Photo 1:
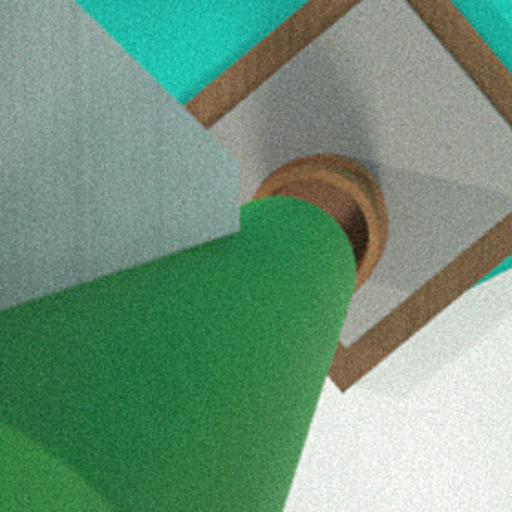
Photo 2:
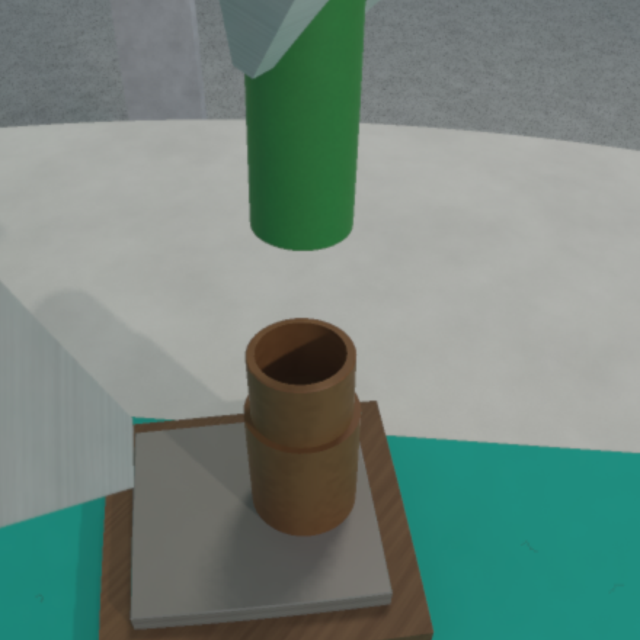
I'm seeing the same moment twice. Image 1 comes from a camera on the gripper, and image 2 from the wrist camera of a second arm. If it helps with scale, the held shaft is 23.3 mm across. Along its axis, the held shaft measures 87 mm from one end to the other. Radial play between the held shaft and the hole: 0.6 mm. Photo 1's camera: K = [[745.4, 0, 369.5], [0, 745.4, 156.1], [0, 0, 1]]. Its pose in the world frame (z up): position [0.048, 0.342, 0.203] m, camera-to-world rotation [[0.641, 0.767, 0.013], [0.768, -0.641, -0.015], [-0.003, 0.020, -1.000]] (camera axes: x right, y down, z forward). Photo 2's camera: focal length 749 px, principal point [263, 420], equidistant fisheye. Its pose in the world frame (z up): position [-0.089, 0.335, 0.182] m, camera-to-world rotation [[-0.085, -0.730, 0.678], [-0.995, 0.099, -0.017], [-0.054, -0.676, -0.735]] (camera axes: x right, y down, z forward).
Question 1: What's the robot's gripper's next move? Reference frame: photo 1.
Swing the held shaft's tail end 2 deg to the right, pivoting on its leading end. Move the held shaft 1.3 mm to the right. Then slide it straight in.

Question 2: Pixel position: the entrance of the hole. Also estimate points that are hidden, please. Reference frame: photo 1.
[310, 238]

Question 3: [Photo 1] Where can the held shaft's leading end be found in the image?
[278, 272]

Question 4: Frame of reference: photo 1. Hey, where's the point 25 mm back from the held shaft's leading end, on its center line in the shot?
[243, 310]

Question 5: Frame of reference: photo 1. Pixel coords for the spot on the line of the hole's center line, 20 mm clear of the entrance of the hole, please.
[300, 252]

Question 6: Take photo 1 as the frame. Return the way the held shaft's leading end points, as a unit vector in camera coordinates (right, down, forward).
[0.04, -0.02, 1.00]

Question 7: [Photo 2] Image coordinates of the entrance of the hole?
[300, 352]

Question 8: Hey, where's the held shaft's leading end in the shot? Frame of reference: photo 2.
[301, 221]

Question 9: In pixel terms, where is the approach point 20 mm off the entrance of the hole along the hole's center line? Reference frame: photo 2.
[298, 291]

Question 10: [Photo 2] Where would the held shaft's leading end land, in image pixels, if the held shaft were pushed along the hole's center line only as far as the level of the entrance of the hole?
[304, 354]

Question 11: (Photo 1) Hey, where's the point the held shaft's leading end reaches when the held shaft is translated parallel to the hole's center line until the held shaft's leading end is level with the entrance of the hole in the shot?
[303, 238]

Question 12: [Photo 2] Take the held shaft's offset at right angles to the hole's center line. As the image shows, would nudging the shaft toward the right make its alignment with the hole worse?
Yes

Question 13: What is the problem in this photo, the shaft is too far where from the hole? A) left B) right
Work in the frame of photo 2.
B

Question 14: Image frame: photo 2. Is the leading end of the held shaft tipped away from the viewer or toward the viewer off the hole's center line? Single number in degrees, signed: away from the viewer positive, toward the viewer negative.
1
